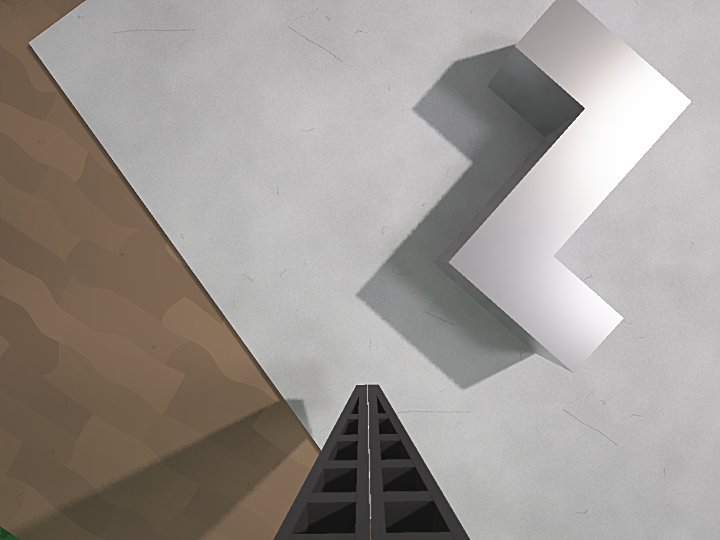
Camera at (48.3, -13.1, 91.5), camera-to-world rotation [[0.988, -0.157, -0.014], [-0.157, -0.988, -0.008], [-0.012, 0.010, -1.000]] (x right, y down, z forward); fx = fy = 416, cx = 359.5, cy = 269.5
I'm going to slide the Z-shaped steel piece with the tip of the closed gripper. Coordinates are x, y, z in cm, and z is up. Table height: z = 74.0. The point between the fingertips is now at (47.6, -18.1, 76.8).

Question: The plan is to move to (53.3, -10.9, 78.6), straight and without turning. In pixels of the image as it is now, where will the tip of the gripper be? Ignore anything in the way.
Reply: (516, 171)

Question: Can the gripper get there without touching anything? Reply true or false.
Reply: true
